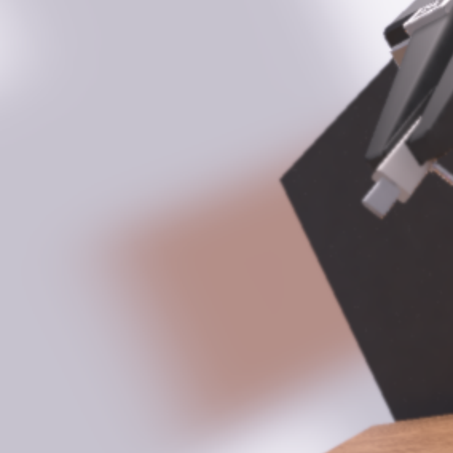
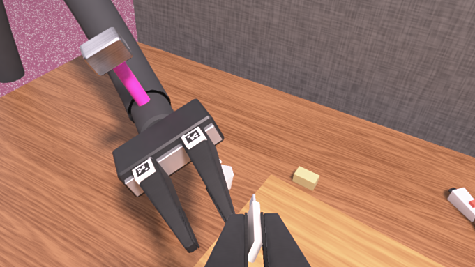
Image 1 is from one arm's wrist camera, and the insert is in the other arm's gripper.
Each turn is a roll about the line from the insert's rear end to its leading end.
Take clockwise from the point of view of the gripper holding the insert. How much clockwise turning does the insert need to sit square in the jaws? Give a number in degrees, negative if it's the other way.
-23

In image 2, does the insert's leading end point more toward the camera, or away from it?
Away

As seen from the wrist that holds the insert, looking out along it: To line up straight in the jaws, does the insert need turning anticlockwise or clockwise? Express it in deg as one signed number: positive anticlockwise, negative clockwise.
23
